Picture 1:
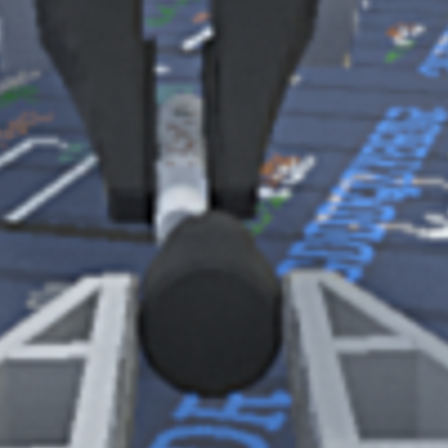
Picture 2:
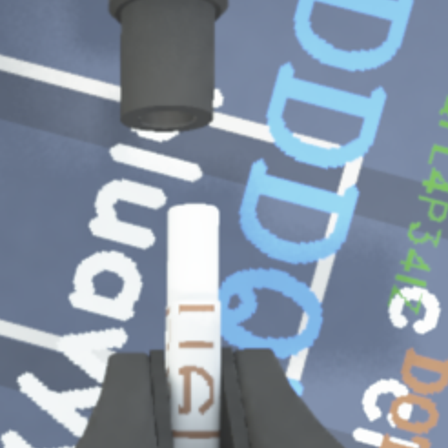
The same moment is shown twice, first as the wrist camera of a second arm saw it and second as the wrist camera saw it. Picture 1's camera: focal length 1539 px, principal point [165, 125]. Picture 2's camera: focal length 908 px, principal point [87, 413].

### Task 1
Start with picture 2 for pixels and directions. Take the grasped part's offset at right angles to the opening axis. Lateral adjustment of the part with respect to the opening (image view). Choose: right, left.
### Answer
Left
